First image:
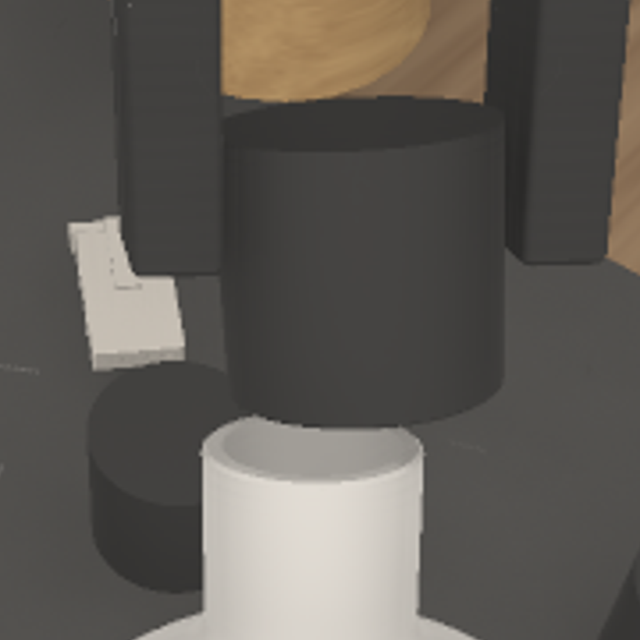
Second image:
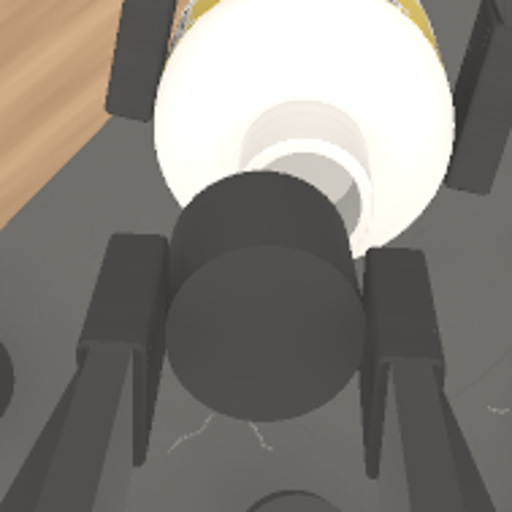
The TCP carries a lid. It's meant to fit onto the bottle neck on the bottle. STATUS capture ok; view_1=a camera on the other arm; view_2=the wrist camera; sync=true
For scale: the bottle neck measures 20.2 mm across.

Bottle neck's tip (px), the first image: (312, 444)
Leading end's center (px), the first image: (365, 384)
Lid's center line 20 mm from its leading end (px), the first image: (357, 165)
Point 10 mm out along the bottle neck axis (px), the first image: (314, 337)
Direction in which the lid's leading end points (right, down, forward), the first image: [0.05, 0.88, 0.48]
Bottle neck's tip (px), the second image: (304, 205)
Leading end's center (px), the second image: (259, 252)
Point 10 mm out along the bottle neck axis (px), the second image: (304, 236)
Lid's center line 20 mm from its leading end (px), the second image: (264, 322)
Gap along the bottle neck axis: 3.6 mm
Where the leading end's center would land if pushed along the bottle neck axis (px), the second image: (260, 241)
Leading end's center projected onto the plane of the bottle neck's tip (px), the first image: (364, 420)

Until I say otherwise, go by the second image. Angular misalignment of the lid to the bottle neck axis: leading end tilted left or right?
Left

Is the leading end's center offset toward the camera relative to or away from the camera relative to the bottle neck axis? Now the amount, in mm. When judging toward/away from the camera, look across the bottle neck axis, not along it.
Away, 5.9 mm

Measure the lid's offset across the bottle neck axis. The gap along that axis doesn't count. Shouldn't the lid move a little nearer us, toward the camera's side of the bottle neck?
Yes

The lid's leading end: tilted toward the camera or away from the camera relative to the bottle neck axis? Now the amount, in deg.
0°

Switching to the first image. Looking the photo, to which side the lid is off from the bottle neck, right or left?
Right

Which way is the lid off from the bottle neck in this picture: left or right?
right

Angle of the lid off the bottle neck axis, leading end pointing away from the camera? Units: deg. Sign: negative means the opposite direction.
1
